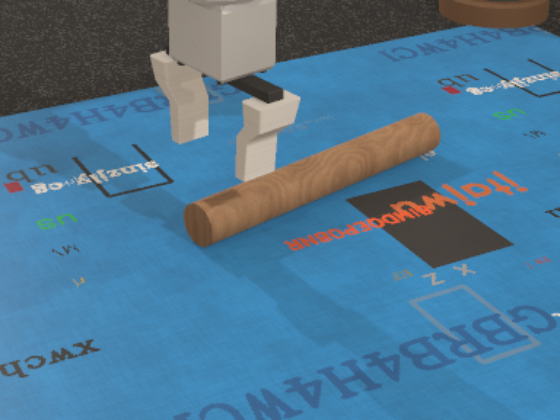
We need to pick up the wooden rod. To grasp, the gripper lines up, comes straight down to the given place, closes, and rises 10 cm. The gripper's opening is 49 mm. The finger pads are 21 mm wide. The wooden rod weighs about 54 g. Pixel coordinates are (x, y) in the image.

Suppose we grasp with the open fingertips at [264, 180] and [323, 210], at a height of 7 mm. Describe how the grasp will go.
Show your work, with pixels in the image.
Way in: clear.
The fingers overlap it by 18 mm from their tips.
Width at the pads: 24 mm
Once gripped, the pads press on it head-on.
Weight: about 54 g
Center of mass: [320, 174], 22 mm horizontally from the middle of where it's gripped
The pads can hold that.
Answer: It's held firmly, and lifts cleanly.
